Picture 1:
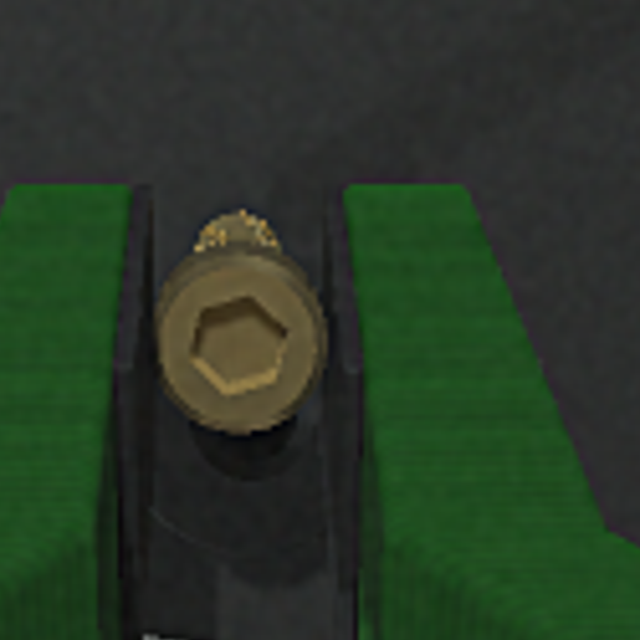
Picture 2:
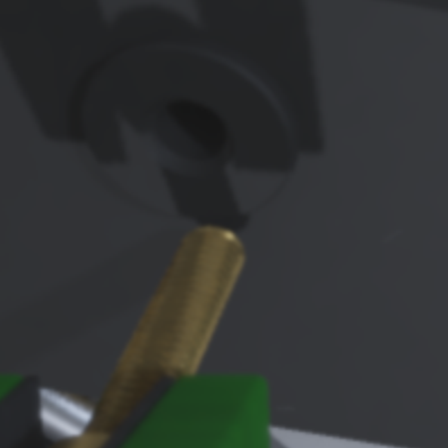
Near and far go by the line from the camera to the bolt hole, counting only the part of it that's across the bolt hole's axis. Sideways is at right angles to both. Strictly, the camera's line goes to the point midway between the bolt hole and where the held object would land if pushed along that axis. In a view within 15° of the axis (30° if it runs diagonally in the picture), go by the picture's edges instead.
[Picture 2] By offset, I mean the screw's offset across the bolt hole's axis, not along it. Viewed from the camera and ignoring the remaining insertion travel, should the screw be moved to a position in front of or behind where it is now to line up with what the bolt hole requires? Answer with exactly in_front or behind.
in_front
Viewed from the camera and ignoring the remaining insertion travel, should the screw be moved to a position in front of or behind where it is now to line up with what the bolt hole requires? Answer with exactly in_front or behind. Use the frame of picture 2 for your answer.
in_front
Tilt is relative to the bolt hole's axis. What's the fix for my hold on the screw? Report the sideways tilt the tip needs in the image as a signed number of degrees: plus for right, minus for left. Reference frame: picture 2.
2°
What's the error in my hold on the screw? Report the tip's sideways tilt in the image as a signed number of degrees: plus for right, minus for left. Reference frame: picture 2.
-2°
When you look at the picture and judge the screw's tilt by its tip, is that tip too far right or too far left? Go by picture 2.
The tip is too far left.
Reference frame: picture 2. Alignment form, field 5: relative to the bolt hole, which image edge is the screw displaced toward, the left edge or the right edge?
Right edge
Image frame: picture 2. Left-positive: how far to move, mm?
7.3 mm
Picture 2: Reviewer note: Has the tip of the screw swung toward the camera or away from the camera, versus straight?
The tip has swung 2° away from the camera.
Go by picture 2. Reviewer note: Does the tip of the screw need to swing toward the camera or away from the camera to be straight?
The tip needs to swing 2° toward the camera.
